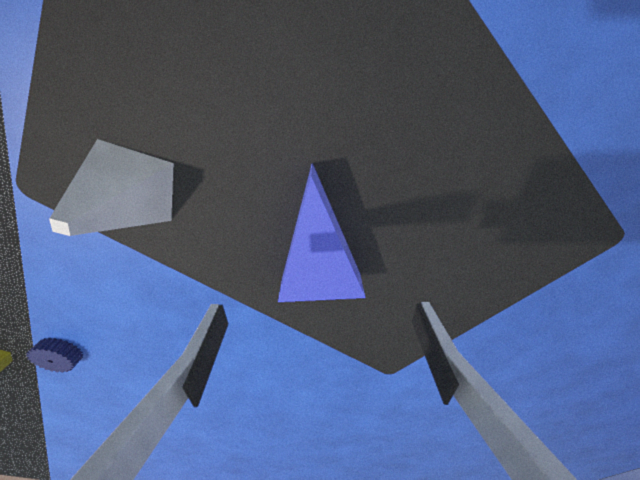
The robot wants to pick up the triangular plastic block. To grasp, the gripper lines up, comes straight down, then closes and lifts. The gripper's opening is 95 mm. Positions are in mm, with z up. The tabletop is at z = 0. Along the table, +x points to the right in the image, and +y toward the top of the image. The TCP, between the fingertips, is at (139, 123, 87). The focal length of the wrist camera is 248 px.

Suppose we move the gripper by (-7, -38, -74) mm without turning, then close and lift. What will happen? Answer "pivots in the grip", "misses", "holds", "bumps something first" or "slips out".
holds

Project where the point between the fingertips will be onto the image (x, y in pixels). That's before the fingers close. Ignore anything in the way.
(311, 274)
